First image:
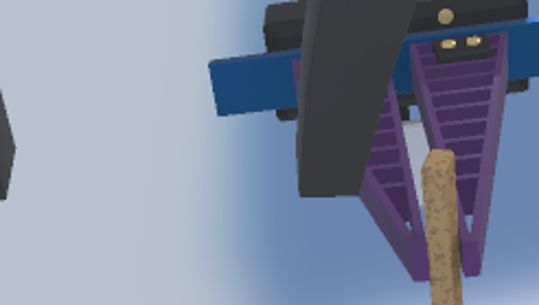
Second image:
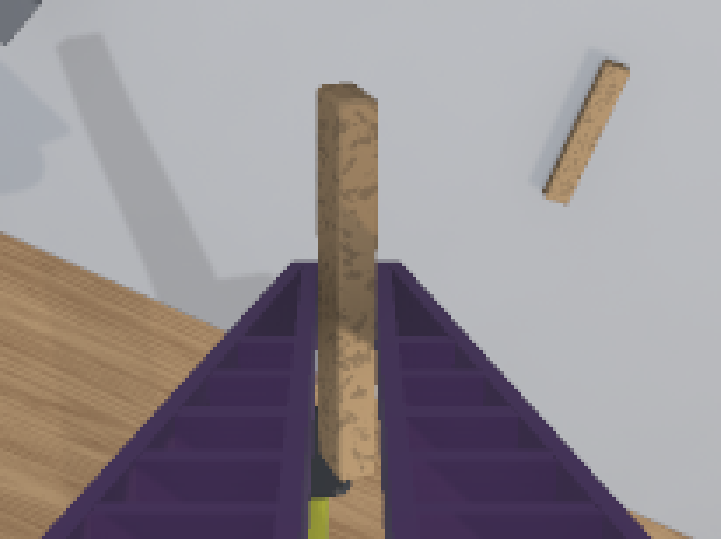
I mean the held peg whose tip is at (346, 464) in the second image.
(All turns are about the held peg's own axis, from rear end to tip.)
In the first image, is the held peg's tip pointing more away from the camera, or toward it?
Toward
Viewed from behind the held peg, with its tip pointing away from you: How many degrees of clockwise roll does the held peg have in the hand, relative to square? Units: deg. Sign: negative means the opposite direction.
-20
